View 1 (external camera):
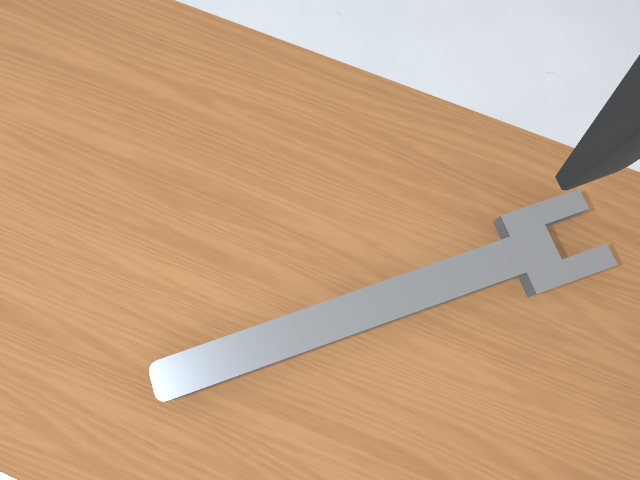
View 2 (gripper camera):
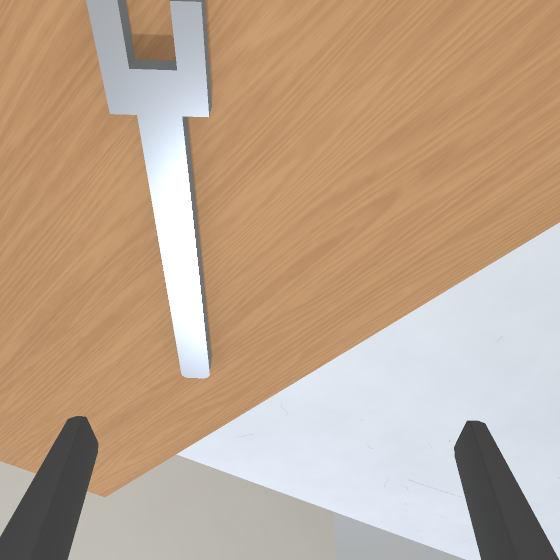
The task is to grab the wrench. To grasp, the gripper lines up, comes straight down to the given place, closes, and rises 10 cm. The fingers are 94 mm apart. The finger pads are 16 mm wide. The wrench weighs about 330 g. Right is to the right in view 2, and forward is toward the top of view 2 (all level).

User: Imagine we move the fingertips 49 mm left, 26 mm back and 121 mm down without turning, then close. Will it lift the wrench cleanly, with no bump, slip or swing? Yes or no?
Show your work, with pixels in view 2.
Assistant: Open fingertips: (75, 228) and (274, 230)
Their height above the table: 4 mm
Way in: clear.
The fingers overlap it by 6 mm from their tips.
Width at the pads: 16 mm
Once gripped, the pads press on it head-on.
Weight: about 330 g
Center of mass: (177, 222), 5 mm horizontally from the middle of where it's gripped
The pads can hold that.
Answer: Yes

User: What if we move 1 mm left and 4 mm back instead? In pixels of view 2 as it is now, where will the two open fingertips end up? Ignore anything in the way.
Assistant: (91, 437) and (452, 441)

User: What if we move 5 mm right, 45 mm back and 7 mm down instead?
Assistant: (149, 485) and (436, 488)

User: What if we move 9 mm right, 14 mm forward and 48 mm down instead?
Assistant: (154, 266) and (459, 269)
